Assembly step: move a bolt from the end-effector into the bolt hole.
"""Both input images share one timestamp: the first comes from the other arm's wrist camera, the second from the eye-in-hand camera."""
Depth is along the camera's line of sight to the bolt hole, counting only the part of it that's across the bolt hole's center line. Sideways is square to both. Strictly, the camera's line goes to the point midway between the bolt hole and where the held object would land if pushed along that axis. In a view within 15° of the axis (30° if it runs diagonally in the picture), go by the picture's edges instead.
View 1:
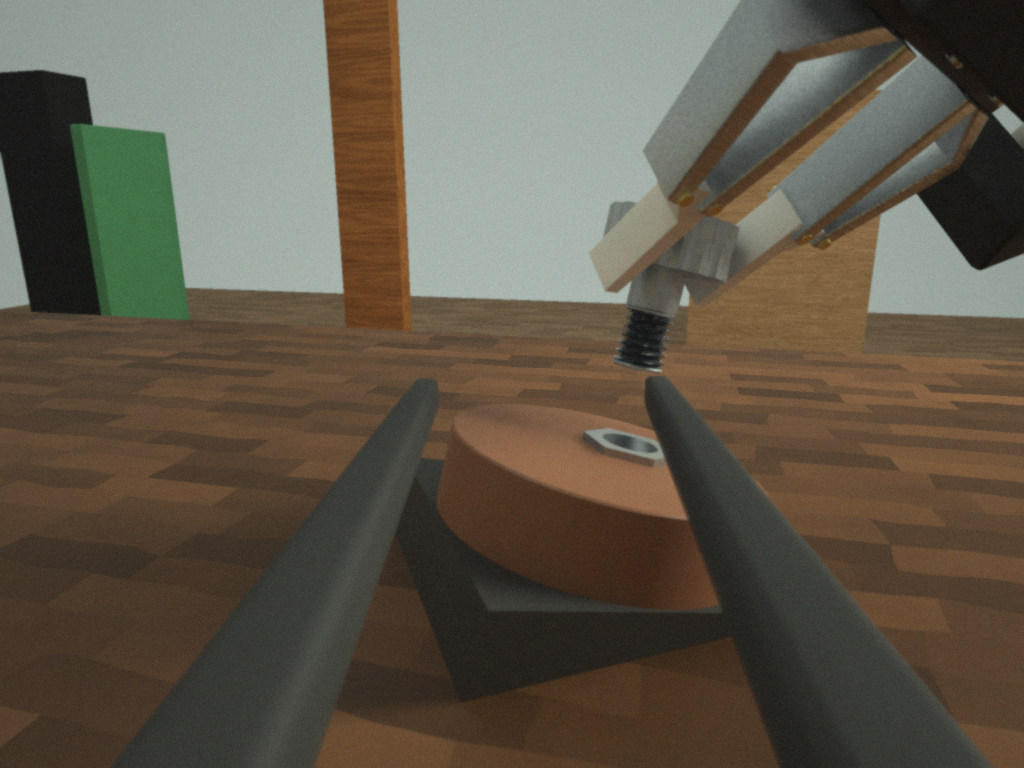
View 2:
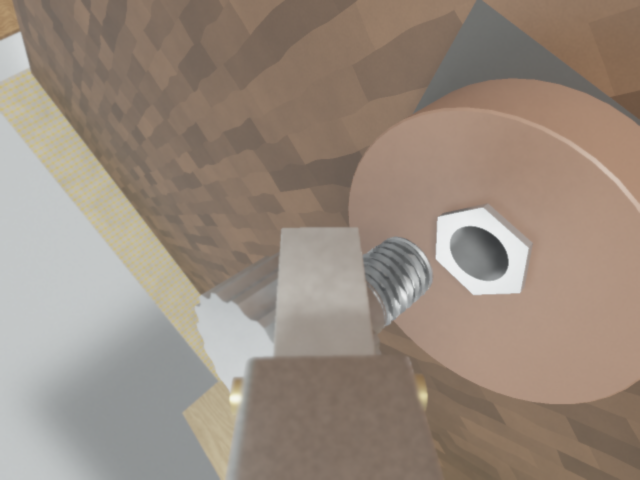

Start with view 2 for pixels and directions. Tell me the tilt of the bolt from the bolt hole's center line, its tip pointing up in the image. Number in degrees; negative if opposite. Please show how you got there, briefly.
Tip at (406, 264)
10 mm back along its center line: (386, 281)
If it were straight, that would be at (386, 282)
The difference has a component of 1.3 px up in the image
At about 3.51 px/mm, that's 1.3 / 3.51 = 0.4 mm
Its back end leans asin(0.4 / 10) = 2° that way, so its tip points down in the image
Answer: -2

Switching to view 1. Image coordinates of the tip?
(636, 367)

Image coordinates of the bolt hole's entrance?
(630, 442)

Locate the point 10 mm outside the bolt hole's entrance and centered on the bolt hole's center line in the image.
(636, 417)

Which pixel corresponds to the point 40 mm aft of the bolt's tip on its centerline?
(662, 264)

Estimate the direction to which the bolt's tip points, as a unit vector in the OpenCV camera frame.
[-0.21, 0.97, 0.15]

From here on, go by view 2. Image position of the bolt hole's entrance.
(477, 254)

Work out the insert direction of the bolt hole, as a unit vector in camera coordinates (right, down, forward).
[0.68, -0.49, 0.55]

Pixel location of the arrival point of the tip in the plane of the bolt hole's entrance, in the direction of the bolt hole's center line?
(453, 223)

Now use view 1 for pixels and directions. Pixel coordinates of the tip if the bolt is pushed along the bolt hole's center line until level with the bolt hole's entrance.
(620, 433)

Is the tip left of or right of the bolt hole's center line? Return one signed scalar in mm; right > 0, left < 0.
-4.5

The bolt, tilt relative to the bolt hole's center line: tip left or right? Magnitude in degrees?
0°
